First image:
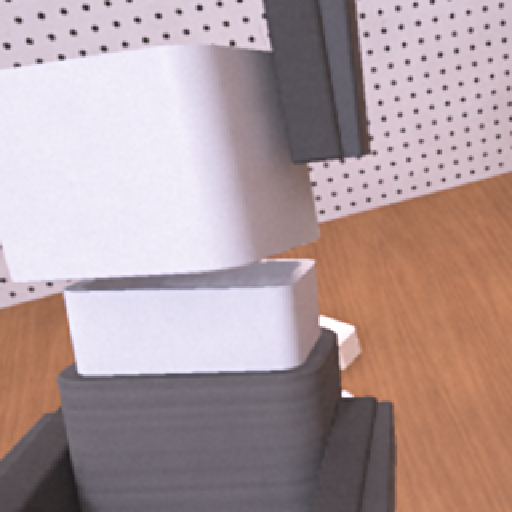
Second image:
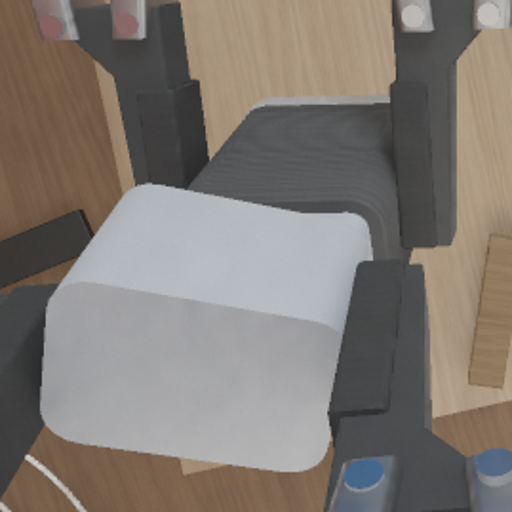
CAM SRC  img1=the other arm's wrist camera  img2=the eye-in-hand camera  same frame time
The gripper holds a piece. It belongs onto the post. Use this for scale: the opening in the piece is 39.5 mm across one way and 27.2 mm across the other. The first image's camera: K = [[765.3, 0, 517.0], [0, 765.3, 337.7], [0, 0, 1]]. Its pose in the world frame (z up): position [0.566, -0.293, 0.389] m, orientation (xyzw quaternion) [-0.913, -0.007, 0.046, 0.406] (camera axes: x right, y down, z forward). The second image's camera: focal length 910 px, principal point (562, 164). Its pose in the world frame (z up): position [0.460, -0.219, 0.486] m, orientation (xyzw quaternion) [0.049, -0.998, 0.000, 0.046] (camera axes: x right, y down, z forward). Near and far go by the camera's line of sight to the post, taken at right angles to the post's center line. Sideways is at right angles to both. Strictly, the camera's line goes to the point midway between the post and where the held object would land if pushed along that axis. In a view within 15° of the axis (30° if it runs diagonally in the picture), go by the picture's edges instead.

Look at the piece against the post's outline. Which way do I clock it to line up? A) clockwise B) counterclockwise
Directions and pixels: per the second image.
B
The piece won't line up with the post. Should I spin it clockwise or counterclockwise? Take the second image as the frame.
Spin it 18° counterclockwise.
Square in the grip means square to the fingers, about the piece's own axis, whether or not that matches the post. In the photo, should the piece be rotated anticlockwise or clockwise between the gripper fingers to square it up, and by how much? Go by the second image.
It should be rotated 18° anticlockwise between the fingers.
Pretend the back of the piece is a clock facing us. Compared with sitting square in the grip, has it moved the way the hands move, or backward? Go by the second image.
It has moved the way the hands move, 18°.
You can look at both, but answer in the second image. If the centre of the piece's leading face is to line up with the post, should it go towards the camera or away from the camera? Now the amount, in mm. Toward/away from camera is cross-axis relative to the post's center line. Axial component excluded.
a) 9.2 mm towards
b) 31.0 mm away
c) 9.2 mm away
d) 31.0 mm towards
c
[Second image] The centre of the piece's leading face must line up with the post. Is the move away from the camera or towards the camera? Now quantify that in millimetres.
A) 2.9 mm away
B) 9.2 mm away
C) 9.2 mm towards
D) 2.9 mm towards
B
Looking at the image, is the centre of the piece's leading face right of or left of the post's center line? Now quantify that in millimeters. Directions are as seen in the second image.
left, 6.3 mm
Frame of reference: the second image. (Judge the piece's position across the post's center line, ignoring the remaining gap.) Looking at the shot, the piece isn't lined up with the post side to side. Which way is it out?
Left
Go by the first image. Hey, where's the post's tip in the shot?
(199, 273)
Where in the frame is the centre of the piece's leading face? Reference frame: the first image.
(175, 258)
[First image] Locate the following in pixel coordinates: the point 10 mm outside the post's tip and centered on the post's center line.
(192, 217)
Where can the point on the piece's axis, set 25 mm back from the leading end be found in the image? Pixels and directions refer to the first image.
(138, 98)
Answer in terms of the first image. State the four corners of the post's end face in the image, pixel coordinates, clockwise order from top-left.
(54, 292), (120, 262), (318, 258), (292, 286)
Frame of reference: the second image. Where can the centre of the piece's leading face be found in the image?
(239, 273)
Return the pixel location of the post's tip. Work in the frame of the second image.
(259, 310)
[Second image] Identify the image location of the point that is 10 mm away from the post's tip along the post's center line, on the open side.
(243, 342)
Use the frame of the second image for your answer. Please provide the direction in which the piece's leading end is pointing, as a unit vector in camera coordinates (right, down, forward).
[-0.09, -0.44, 0.89]
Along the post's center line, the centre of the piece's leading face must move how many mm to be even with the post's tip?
4.9 mm
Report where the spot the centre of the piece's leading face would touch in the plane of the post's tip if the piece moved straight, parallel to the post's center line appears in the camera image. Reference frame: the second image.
(248, 259)
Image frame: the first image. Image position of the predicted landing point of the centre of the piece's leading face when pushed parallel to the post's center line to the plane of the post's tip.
(179, 287)
